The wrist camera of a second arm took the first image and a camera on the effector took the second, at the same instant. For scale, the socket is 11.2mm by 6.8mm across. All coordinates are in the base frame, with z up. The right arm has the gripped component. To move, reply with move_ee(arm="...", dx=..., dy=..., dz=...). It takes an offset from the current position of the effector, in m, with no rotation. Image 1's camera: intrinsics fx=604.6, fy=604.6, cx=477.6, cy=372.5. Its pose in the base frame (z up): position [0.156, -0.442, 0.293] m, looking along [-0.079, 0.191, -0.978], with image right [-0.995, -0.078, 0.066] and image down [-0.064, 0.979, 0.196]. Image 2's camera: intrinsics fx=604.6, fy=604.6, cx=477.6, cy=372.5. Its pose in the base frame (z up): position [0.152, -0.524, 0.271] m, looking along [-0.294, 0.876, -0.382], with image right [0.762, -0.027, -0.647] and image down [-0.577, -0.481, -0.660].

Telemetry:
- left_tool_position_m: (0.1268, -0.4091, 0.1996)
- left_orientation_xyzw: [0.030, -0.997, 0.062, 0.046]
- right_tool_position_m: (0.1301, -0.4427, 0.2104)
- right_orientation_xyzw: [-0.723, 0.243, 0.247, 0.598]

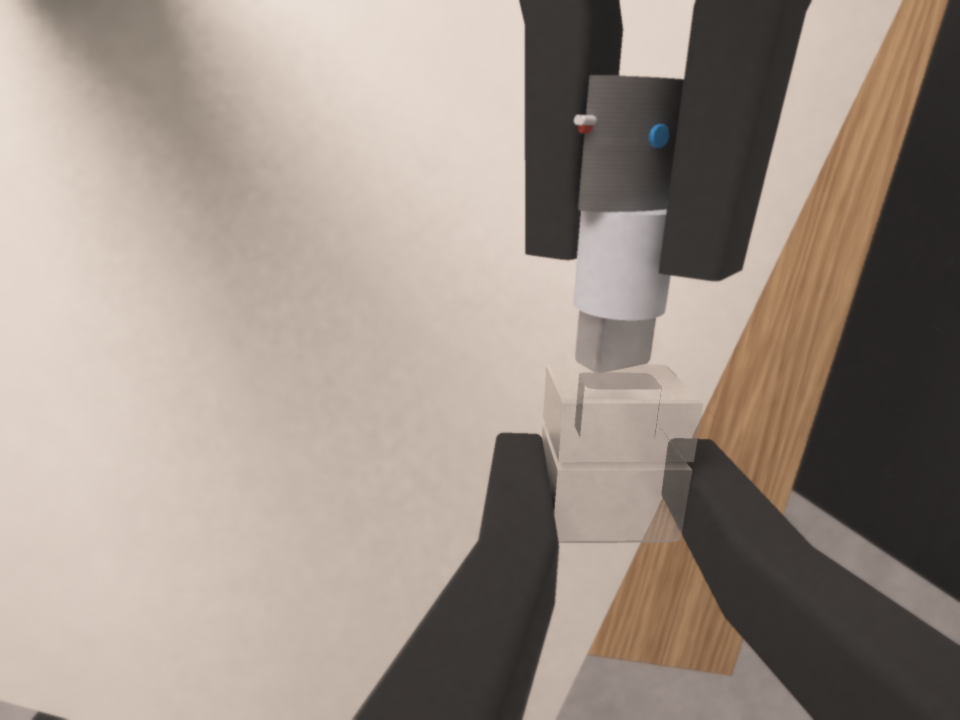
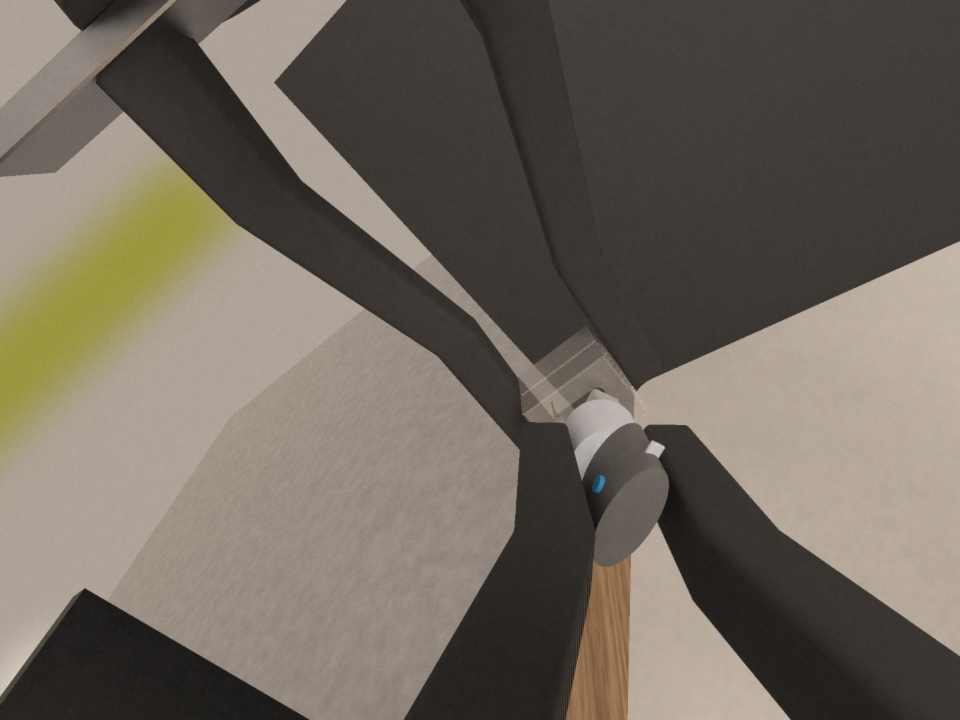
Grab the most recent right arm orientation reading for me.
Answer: [-0.723, 0.243, 0.247, 0.598]
